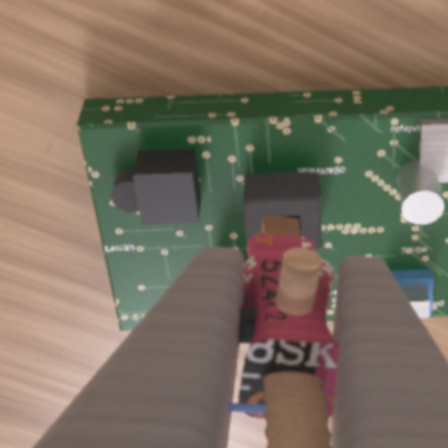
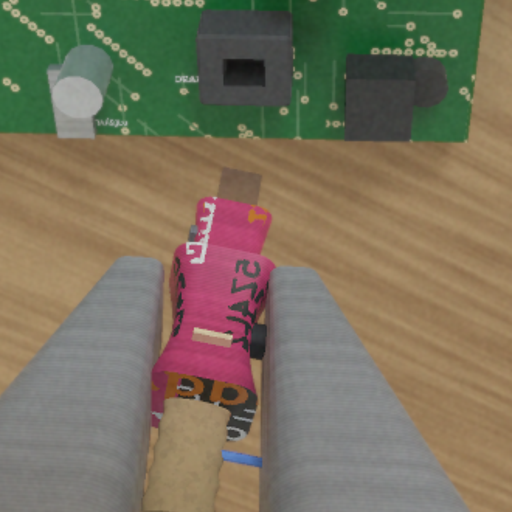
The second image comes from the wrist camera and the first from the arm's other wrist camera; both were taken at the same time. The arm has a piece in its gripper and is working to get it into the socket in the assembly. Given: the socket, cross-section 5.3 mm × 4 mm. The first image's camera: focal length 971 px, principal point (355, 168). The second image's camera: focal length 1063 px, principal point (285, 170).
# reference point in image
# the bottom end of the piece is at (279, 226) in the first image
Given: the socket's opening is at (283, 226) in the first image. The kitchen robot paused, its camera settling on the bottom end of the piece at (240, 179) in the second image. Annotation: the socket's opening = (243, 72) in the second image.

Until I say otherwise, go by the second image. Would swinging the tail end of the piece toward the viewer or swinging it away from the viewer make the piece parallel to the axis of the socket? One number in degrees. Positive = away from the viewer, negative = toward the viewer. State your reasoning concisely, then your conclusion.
Tip at (240, 179)
30 mm back along its center line: (201, 386)
If it were straight, that would be at (217, 361)
The difference has a component of 28.8 px away from the viewer
At about 6.66 px/mm, that's 28.8 / 6.66 = 4.3 mm
Its tail end leans asin(4.3 / 30) = 8° that way, so its tip points toward the viewer
Answer: -8

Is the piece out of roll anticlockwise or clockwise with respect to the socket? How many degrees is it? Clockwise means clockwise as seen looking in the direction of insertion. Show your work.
Across its tip, its midline runs from (221, 175) to (259, 184)
Matched to the socket, that would run from (220, 178) to (260, 181)
So it's rolled about 12° clockwise
Answer: 12 deg clockwise

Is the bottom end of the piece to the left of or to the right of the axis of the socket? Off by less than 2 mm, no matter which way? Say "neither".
neither

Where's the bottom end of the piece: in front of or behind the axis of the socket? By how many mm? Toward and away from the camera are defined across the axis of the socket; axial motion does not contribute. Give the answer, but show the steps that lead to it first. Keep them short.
The second image: tip at (240, 179), socket at (243, 72)
The first image: tip at (279, 226), socket at (283, 226)
Let g be the gap along the axis, d the offset away from the second image's camera, and s the offset to the right in the second image
s ≈ 1.4 mm
In the second image it looks 13.1 mm out along the axis: 0.53 g + 0.85 d - 0.01 s = 13.1
In the first image it looks 0.1 mm out along the axis: 0.64 g - 0.77 d - 0.07 s = 0.1
Solving: g = 10.8 mm, d = 8.7 mm
Answer: 8.7 mm behind
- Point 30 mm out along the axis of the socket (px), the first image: (282, 374)
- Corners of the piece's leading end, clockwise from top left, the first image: (263, 214), (298, 217), (294, 239), (260, 235)
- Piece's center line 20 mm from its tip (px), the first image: (287, 313)
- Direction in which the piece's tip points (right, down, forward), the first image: [-0.12, -0.47, 0.87]
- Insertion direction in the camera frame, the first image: [-0.06, -0.59, 0.80]
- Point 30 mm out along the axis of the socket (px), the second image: (222, 225)
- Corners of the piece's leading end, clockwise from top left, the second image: (223, 166), (262, 174), (257, 193), (218, 185)
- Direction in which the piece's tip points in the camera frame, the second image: [0.10, -0.70, 0.70]
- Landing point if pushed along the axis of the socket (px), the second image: (246, 130)
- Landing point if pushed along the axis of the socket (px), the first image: (279, 180)

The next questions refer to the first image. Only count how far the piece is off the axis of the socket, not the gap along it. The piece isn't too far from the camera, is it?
No, it isn't.

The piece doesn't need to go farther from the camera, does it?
Yes, it does.
